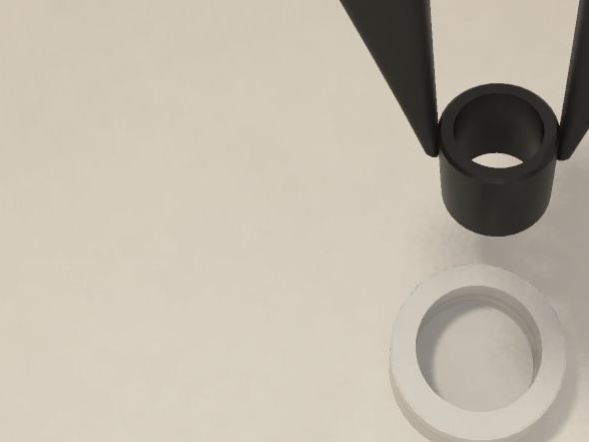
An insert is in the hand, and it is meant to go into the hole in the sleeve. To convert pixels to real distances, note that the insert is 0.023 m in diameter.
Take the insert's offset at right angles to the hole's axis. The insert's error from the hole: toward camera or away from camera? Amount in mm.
Away from camera, 28.8 mm.
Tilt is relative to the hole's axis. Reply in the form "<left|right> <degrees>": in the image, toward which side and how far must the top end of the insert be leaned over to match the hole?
right 7
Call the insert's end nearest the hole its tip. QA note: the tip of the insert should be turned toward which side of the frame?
Left
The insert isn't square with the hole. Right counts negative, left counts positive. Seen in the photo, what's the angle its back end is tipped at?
7°
